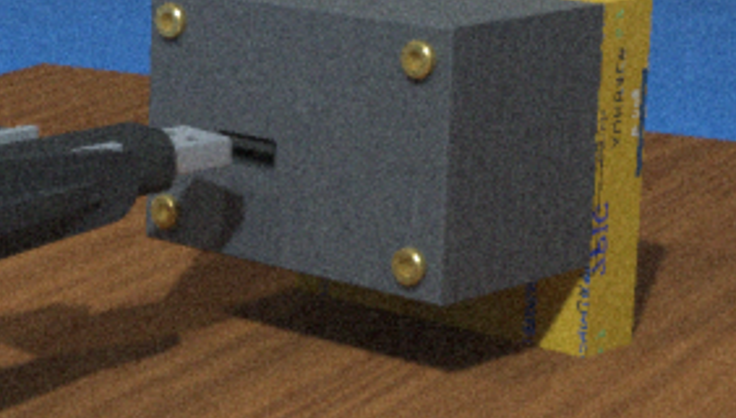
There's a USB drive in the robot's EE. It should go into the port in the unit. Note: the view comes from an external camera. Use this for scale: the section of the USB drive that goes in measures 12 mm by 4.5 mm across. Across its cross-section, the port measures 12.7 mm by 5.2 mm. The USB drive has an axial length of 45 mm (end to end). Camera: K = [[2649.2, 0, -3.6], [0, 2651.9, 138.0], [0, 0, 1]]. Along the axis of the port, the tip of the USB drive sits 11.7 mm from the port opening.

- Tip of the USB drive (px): (207, 144)
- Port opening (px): (245, 150)
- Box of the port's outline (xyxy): [216, 129, 276, 172]
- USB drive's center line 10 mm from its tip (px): (158, 153)
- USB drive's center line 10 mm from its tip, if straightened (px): (165, 152)
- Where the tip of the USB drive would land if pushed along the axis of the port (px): (254, 135)
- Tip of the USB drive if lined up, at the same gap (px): (198, 159)
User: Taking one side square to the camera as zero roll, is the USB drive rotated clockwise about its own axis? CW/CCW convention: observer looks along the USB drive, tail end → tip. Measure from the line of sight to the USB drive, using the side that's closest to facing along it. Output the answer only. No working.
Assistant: Yes
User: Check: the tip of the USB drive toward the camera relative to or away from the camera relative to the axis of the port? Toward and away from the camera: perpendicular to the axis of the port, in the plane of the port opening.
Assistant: Toward
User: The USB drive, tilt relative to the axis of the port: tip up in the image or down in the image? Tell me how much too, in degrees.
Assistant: 0°
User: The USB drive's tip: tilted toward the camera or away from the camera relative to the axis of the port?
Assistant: Toward
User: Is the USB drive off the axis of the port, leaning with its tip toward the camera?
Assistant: Yes
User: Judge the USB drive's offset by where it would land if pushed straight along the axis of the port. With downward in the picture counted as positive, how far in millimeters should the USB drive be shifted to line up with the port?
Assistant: +2.1 mm
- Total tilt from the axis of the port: 8°
